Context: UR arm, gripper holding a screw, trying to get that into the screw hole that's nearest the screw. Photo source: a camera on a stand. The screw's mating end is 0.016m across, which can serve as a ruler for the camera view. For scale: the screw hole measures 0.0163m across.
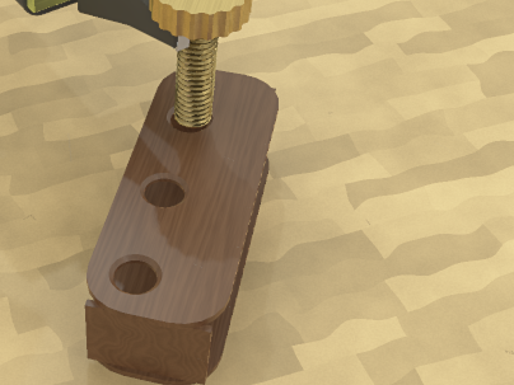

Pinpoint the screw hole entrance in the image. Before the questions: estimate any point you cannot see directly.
(189, 117)
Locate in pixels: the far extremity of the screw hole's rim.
(190, 105)
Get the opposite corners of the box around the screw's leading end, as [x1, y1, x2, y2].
[175, 105, 209, 128]
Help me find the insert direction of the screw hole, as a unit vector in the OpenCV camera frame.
[0.01, 0.65, 0.76]
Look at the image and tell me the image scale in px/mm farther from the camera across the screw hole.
1.5
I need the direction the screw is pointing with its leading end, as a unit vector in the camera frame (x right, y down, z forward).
[0.01, 0.65, 0.76]
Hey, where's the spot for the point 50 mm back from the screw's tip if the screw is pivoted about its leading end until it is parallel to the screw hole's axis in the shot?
(200, 15)
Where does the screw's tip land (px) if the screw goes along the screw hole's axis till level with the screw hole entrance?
(192, 126)
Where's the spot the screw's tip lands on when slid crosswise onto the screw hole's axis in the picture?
(190, 107)
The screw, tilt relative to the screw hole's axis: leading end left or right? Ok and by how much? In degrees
0°
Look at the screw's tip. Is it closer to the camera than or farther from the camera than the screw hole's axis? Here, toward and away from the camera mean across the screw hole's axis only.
closer
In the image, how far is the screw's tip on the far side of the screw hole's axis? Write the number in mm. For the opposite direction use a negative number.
-6
